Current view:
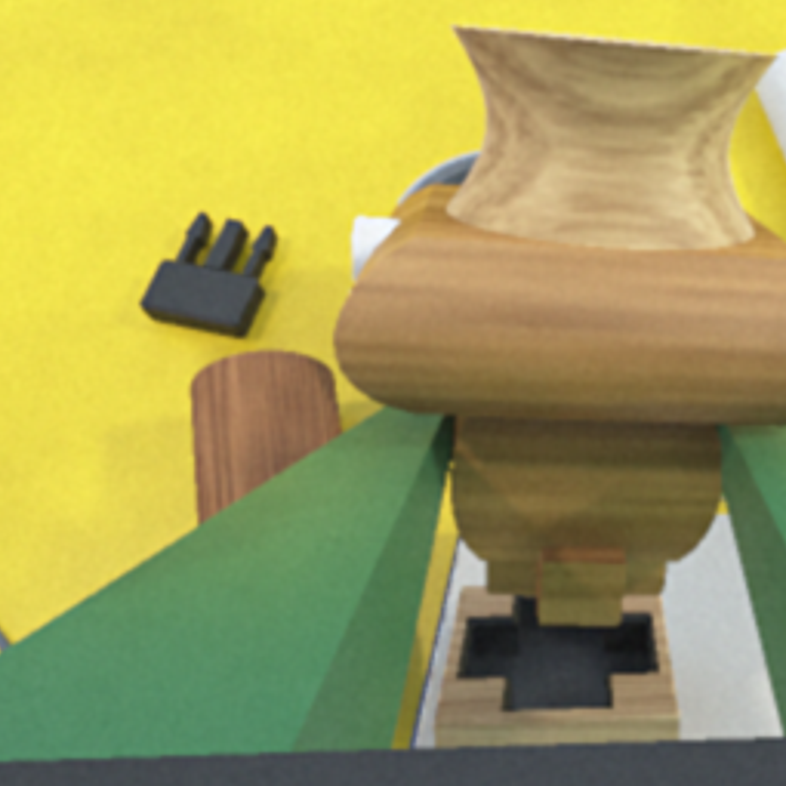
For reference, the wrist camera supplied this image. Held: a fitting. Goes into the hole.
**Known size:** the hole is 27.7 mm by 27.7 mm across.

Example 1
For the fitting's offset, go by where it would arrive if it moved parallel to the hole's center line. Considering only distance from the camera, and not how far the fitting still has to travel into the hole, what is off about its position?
It is too close to the camera
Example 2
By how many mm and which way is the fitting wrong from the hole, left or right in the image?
2 mm right
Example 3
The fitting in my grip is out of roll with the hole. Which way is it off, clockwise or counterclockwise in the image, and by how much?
Counterclockwise, by 5°.
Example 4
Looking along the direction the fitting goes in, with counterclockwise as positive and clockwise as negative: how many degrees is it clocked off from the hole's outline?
5°
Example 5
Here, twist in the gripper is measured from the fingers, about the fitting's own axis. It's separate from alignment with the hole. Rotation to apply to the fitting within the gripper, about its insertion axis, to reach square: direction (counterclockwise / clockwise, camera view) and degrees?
clockwise, 5°
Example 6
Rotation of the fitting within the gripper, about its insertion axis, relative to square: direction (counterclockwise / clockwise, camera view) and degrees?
counterclockwise, 5°
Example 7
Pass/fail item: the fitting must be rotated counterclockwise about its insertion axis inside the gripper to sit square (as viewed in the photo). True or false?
False
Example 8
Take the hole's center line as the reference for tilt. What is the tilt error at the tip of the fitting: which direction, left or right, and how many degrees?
Left, 5°
